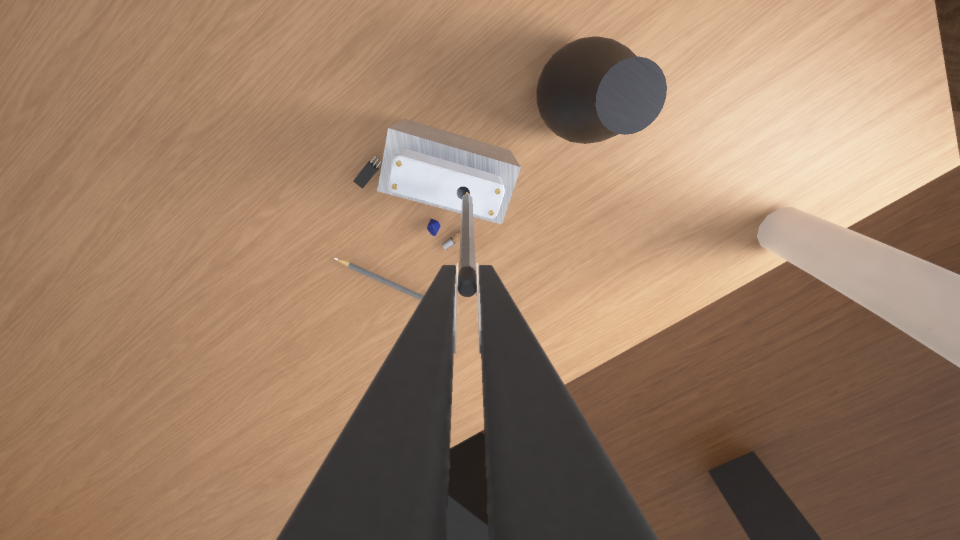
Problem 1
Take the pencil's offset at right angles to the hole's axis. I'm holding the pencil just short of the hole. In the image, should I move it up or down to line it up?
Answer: down

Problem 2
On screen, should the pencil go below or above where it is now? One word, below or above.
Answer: below

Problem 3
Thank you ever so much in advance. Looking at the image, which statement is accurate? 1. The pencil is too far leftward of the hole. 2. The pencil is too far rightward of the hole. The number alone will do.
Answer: 2
